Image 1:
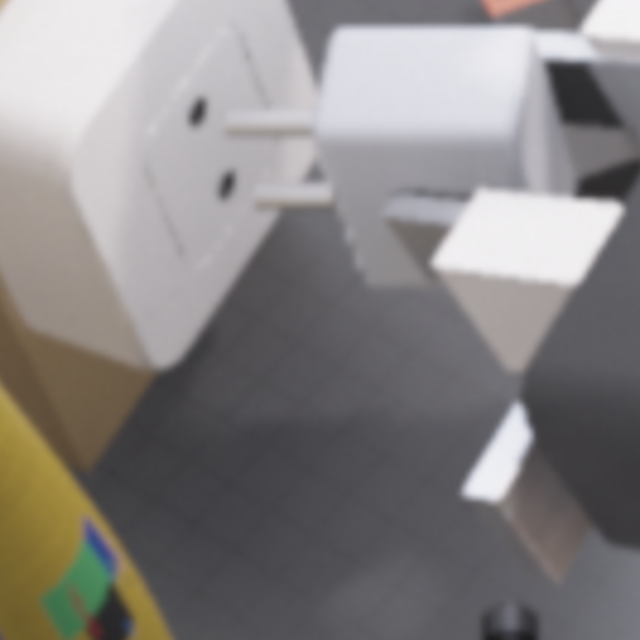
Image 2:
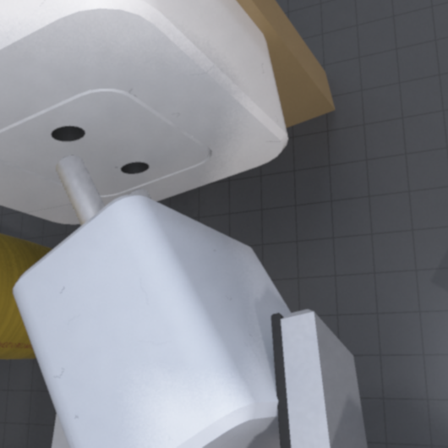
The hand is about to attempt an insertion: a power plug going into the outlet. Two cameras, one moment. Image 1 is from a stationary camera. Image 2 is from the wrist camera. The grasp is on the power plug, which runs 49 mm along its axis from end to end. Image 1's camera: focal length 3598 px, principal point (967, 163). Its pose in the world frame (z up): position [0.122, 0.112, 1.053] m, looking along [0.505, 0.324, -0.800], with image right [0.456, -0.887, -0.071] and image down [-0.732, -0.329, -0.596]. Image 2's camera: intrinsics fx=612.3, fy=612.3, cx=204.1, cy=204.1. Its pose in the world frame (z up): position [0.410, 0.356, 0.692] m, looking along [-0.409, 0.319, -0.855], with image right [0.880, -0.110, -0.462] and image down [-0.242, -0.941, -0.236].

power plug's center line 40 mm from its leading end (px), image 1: (491, 159)
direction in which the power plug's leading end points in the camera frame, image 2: [-0.45, -0.76, 0.47]
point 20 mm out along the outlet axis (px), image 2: (116, 263)
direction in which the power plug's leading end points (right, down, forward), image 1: [-0.99, 0.00, 0.10]
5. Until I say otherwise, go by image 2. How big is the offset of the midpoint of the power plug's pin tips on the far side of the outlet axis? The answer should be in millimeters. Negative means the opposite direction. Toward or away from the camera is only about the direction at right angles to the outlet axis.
0.0
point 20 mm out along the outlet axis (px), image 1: (322, 186)
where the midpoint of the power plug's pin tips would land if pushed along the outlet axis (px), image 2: (101, 152)
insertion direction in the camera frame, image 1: [-0.91, -0.29, 0.30]
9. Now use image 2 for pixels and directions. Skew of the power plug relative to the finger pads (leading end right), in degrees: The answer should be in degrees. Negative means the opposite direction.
-21
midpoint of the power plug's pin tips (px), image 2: (104, 180)
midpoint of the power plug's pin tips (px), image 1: (239, 159)
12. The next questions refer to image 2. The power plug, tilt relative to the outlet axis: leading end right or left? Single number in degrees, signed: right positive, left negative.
-17
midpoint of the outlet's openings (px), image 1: (212, 149)
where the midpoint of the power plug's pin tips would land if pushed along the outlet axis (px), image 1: (211, 150)
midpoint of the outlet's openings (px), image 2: (104, 152)
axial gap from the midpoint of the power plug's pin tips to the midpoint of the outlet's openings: 5.2 mm
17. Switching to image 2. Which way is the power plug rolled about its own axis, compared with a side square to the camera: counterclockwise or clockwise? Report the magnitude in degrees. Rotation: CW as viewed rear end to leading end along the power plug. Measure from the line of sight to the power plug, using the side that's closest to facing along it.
counterclockwise, 24°
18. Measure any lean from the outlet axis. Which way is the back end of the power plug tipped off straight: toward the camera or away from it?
The back end is tipped toward the camera.
